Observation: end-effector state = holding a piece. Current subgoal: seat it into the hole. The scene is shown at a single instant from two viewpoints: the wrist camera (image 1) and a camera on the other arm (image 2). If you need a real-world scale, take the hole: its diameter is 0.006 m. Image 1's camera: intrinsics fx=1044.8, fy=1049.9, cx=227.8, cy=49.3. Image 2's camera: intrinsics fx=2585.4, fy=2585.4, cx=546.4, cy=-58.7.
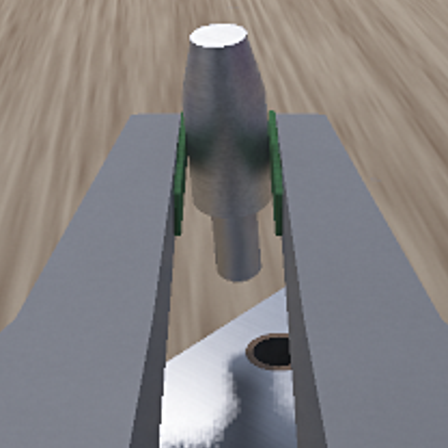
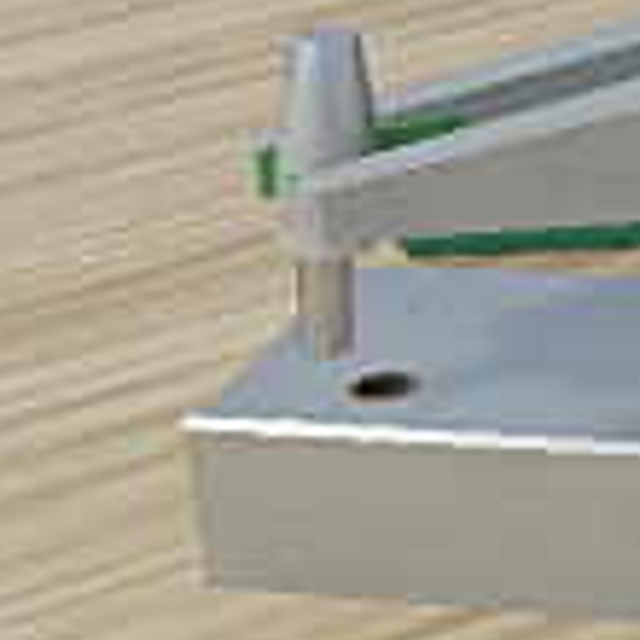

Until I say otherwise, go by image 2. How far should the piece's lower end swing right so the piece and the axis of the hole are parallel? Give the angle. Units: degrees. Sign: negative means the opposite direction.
7

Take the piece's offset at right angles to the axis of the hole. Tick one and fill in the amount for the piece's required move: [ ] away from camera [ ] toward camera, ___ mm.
Away from camera, 5.7 mm

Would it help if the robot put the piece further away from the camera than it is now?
Yes

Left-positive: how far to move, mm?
-4.8 mm

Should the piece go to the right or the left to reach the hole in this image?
The right
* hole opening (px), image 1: (278,351)
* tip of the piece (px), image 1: (239,272)
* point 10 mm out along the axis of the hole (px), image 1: (277,276)
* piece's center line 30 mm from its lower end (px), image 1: (219,48)
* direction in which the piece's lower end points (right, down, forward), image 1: [0.08, 0.91, 0.41]
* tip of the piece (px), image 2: (327,350)
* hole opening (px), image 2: (382,386)
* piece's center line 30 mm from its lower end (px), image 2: (325,51)
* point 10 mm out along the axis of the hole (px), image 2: (369,293)
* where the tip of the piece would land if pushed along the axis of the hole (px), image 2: (337,418)
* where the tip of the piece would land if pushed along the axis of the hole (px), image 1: (240,324)
